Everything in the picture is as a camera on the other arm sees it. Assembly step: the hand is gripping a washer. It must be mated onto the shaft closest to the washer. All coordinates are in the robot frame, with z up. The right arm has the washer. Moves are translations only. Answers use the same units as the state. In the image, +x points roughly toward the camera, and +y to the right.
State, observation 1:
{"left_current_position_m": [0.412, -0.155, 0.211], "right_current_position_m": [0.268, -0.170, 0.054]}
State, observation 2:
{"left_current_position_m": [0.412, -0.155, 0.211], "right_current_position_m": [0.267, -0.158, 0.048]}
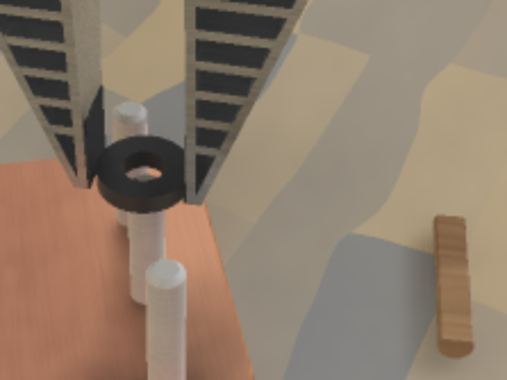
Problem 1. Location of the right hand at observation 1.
[0.268, -0.170, 0.054]
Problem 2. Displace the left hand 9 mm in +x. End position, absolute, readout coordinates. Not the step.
[0.421, -0.155, 0.211]
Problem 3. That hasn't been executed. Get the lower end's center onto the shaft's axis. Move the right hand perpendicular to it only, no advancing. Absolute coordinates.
[0.267, -0.157, 0.048]
